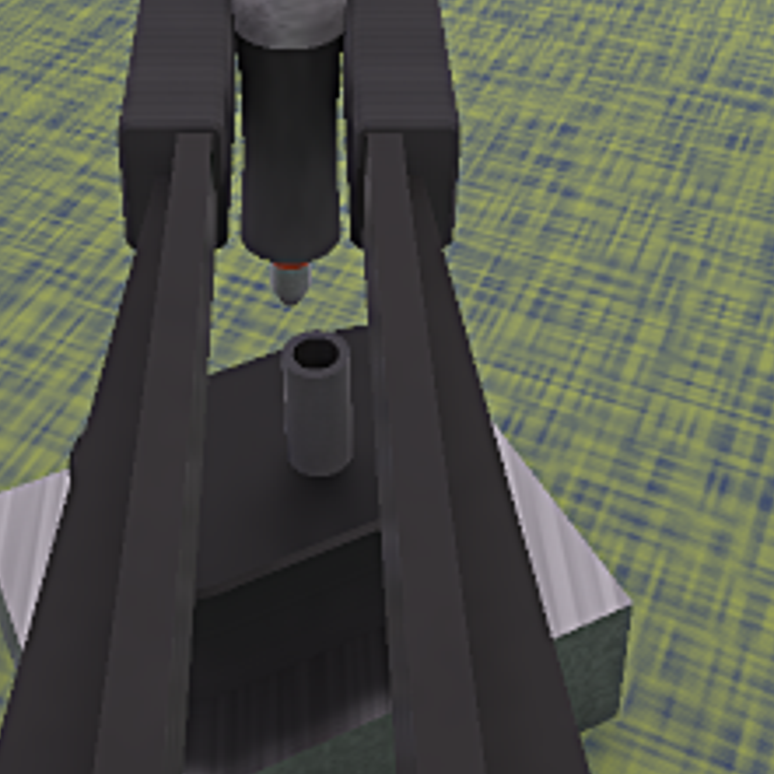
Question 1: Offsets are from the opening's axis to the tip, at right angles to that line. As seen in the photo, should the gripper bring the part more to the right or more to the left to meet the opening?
It should bring it more to the right.
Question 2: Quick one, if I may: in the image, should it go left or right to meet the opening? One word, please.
right
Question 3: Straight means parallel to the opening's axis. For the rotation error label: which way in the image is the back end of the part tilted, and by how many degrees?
Right, 2.0°
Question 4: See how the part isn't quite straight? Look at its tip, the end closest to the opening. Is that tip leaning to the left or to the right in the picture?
Left
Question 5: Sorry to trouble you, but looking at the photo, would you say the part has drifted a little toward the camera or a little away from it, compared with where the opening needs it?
away
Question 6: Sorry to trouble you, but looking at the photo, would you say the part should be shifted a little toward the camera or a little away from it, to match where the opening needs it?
toward
